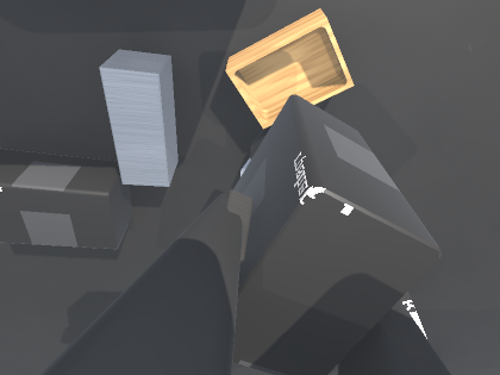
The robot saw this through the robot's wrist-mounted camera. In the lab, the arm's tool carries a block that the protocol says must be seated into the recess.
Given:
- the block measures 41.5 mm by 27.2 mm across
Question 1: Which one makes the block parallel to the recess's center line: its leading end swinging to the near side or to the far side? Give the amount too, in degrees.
Near side, 11°
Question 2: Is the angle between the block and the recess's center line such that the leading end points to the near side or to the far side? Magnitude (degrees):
Far side, 11°
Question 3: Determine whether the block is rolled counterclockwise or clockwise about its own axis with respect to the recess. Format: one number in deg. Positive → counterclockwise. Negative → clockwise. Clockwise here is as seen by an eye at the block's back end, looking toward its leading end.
32
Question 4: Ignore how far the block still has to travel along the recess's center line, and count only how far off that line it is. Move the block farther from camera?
No
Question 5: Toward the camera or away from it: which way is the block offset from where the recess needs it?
Away
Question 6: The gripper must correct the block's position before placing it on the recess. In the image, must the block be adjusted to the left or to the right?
To the right
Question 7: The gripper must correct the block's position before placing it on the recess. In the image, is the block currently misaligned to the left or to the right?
To the left
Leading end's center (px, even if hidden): x=294, y=163
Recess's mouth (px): x=292, y=78
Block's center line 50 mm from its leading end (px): x=309, y=267
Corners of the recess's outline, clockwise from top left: x=232, y=73, x=324, y=24, x=348, y=83, x=264, y=124
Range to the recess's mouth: 14.3 cm
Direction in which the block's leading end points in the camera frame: [-0.07, -0.42, 0.90]
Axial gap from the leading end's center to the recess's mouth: 43.1 mm
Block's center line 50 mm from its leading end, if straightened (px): x=314, y=297
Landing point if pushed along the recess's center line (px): x=286, y=106
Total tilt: 11°
